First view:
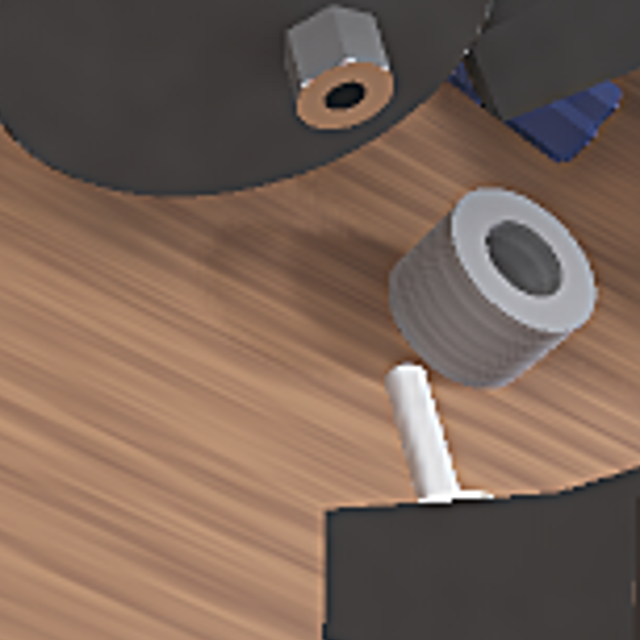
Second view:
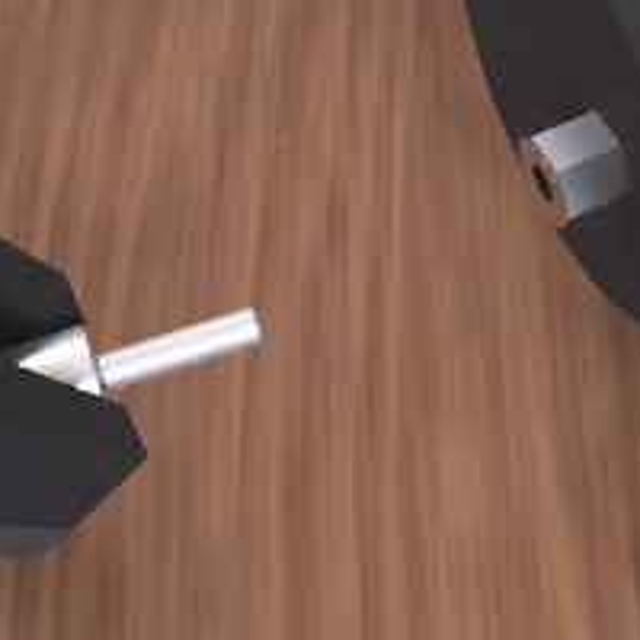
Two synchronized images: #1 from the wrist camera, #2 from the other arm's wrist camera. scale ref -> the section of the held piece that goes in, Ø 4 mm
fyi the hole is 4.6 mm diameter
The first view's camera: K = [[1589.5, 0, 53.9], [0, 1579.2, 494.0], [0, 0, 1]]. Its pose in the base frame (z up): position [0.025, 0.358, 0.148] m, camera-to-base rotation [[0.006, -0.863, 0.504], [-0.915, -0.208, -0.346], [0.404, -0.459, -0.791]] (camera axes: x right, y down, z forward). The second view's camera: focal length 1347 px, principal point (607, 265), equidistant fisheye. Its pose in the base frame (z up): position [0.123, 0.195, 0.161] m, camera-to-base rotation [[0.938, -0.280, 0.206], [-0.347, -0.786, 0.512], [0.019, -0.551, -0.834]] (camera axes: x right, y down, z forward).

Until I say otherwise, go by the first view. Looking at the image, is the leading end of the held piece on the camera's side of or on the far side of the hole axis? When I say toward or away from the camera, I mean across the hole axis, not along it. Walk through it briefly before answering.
The first view: leading end at (402, 372), hole at (345, 96)
The second view: leading end at (260, 323), hole at (542, 182)
Let g be the gap along the axis, d the offset away from the first view's camera, and s the offset to the right in the first view
s ≈ -2.1 mm
In the first view it looks 27.8 mm out along the axis: 0.79 g + 0.61 d = 27.8
In the second view it looks 1.4 mm across the axis (down is positive): 0.97 d + 0.22 s = 1.4
Solving: g = 33.7 mm, d = 1.9 mm
Answer: Far side
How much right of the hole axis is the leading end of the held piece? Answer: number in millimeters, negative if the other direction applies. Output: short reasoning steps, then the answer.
Leading end at (402, 372), hole at (345, 96)
Gap along the axis ≈ 33.7 mm
Pushed straight in, it lands at (329, 112)
Its miss has a component of 19.8 px left
Scale that way ≈ 9.44 px/mm
Offset = 19.8 / 9.44 = 2.1 mm
Answer: -2.1
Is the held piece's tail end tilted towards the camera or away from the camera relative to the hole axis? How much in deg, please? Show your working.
If it were straight, the held piece would be seen about 62° from end-on
It's seen about 55° from end-on
Its tail end leans 62 - 55 = 7° towards the camera, so its leading end points away from the camera
Answer: 7° towards
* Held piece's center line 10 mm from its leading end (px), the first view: (426, 453)
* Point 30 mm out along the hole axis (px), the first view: (412, 327)
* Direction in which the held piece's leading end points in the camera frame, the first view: [-0.10, -0.83, 0.55]
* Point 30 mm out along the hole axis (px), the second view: (287, 296)
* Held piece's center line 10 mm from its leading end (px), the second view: (170, 352)
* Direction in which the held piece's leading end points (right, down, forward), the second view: [0.90, -0.29, 0.32]
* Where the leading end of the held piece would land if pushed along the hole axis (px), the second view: (542, 196)
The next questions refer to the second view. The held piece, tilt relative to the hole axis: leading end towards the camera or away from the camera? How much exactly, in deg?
2° away
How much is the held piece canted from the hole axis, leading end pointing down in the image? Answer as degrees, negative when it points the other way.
7
